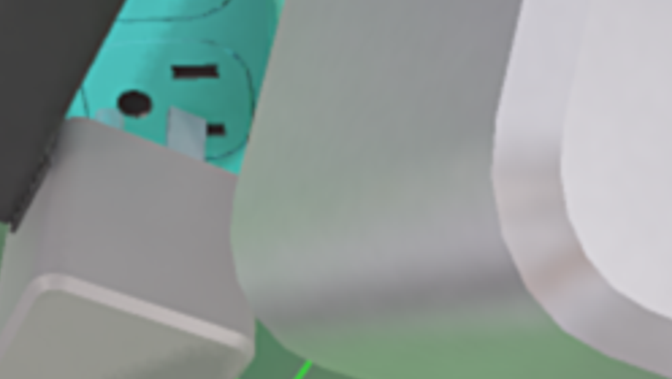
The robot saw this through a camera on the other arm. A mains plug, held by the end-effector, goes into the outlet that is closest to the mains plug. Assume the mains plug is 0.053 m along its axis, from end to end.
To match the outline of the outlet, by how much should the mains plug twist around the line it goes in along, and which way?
Anticlockwise, 31°.
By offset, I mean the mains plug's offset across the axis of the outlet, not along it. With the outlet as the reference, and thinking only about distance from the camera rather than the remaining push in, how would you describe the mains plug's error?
Closer to the camera than the target
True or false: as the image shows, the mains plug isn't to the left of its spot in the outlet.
False
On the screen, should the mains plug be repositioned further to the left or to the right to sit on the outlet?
It should be repositioned further to the right.
